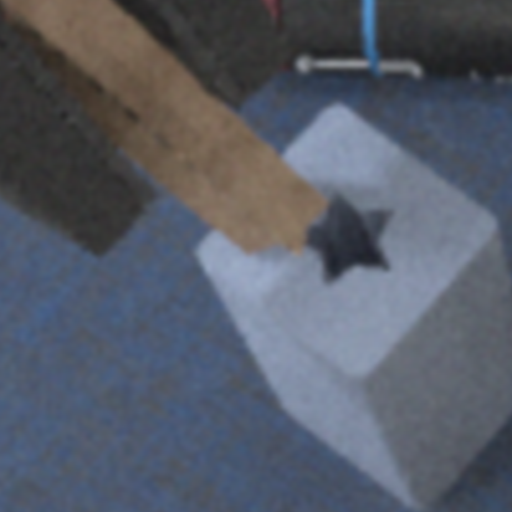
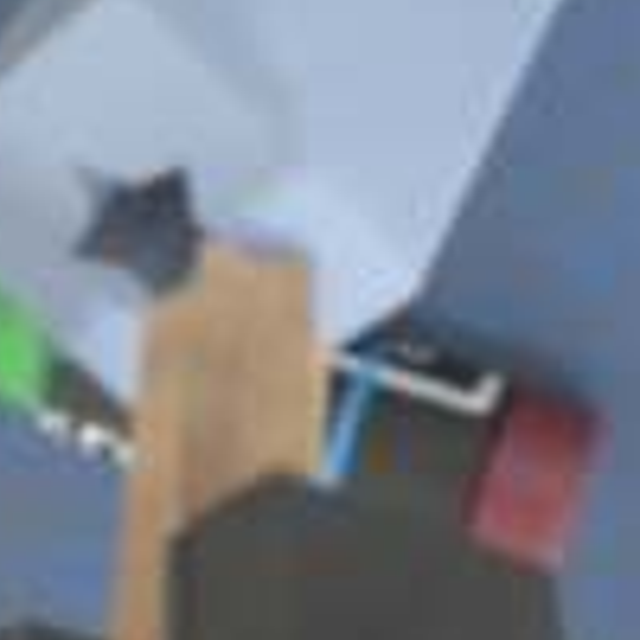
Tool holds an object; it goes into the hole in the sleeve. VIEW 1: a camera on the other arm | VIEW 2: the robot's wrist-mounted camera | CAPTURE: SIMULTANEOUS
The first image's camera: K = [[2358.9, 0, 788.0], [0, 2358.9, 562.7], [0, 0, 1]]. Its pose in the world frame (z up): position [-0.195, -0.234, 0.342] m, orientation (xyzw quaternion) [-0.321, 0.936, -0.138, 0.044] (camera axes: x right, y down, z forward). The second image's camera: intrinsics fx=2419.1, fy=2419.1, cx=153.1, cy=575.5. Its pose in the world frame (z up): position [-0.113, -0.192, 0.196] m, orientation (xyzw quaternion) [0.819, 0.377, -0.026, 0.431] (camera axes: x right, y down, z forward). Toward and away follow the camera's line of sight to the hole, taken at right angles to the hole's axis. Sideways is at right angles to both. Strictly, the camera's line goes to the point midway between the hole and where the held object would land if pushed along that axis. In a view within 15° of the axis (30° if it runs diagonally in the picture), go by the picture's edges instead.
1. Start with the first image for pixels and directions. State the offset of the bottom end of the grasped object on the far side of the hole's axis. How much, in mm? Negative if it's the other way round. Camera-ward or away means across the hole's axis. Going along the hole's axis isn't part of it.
5
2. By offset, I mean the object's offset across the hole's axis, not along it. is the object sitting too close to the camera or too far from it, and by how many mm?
too far from the camera, 5 mm
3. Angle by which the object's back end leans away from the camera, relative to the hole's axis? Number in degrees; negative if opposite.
8.7
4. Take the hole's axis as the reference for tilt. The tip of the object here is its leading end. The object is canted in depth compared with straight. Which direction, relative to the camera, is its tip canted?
Toward the camera
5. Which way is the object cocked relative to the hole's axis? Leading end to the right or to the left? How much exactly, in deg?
15.2° right
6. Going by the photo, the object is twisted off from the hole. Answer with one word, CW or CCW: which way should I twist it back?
CCW
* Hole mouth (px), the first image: (347, 238)
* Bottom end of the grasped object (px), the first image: (285, 218)
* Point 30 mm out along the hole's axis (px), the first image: (298, 119)
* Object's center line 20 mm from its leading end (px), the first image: (196, 140)
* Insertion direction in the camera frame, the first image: [-0.01, 0.29, 0.96]
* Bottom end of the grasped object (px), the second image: (243, 301)
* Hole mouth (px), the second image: (148, 233)
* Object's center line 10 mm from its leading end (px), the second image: (234, 415)
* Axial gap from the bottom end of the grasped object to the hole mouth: 2 mm
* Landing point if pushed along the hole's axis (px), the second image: (252, 284)
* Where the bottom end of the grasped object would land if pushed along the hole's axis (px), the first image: (287, 224)
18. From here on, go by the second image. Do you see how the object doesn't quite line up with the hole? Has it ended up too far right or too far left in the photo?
It's ended up too far right.
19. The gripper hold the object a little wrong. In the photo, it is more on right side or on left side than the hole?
Right side
